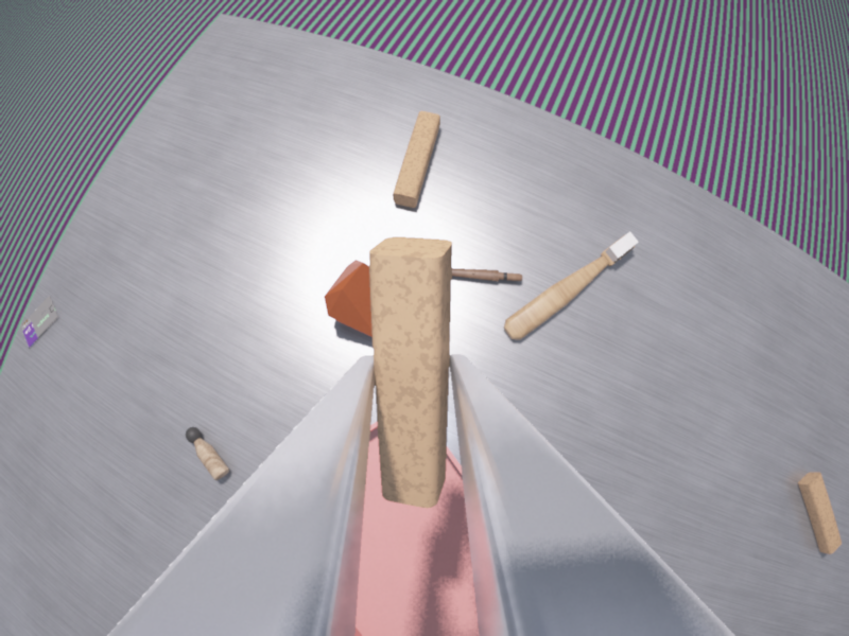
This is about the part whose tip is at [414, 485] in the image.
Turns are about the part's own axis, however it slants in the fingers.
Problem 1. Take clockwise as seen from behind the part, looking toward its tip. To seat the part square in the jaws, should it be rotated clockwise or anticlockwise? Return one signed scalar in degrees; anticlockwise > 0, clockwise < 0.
+16

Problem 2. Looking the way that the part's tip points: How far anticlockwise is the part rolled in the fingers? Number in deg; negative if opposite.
-16

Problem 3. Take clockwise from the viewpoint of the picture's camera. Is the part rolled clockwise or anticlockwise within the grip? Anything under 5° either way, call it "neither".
Clockwise

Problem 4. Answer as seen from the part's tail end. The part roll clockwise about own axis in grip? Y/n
Yes

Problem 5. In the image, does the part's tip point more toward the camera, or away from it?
Away
